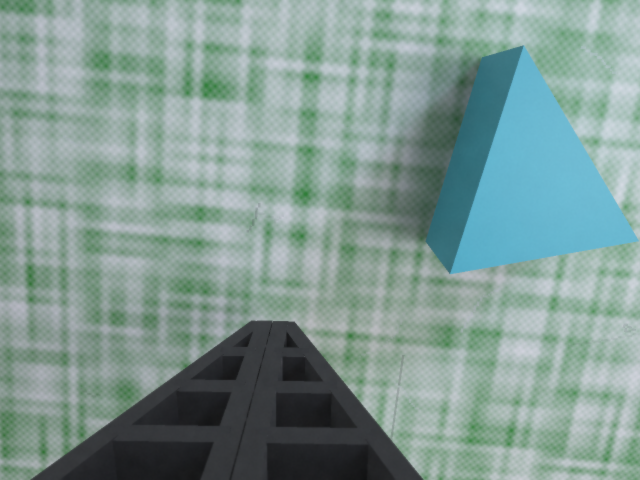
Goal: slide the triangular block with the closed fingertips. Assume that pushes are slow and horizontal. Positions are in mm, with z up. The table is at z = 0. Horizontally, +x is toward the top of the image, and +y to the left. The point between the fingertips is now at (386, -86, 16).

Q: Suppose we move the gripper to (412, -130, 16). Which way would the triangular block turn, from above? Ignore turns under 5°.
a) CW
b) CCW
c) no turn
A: b

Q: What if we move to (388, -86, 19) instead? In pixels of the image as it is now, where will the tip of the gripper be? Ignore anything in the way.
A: (271, 331)

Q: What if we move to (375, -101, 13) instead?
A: (339, 374)

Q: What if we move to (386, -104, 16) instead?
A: (352, 335)
